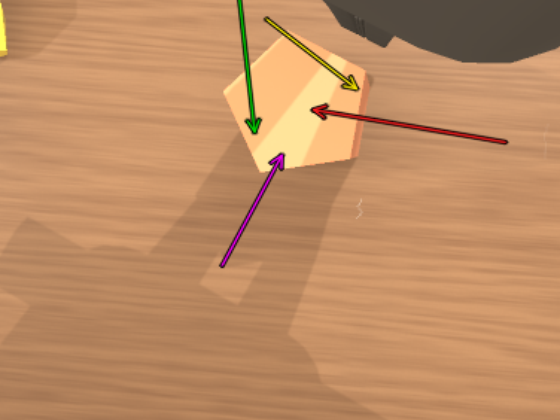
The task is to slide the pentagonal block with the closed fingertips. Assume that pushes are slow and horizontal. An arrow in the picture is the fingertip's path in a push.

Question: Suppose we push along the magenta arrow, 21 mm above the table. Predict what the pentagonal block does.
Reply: It slides along with almost no turn.
